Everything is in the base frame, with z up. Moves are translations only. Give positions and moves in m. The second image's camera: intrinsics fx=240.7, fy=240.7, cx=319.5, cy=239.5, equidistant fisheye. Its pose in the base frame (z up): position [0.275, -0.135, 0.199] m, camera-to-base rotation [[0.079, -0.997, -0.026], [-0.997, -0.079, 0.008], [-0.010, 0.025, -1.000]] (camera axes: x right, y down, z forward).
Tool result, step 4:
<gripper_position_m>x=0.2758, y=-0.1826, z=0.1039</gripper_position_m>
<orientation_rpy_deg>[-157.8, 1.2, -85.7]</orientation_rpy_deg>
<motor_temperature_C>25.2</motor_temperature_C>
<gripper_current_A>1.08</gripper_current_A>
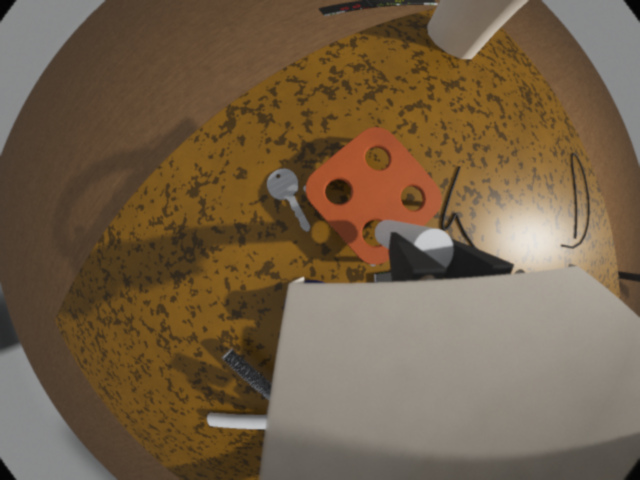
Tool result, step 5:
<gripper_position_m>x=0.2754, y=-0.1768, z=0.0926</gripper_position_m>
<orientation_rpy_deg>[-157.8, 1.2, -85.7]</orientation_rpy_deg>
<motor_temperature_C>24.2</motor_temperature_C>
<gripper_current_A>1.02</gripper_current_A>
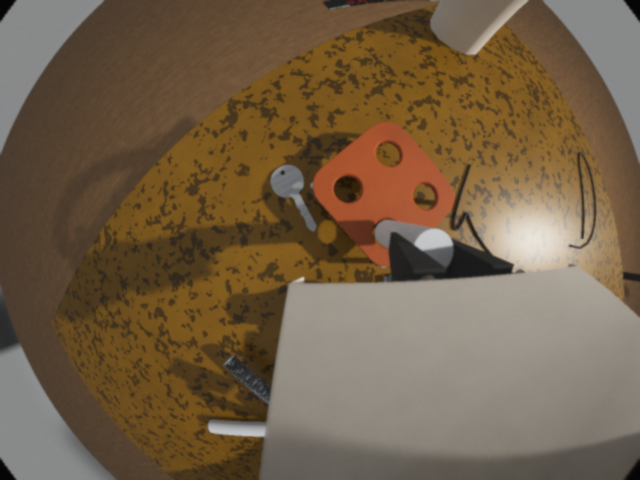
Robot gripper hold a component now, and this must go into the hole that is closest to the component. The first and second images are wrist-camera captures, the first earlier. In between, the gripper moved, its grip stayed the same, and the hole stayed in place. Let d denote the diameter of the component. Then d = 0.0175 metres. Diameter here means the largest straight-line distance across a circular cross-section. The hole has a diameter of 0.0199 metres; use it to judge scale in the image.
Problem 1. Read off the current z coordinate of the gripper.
0.0926

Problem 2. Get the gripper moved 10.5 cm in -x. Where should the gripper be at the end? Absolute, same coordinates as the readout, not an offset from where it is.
x=0.1704, y=-0.1768, z=0.0926

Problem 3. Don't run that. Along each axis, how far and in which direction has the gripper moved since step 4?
x=-0.0004, y=0.0058, z=-0.0113
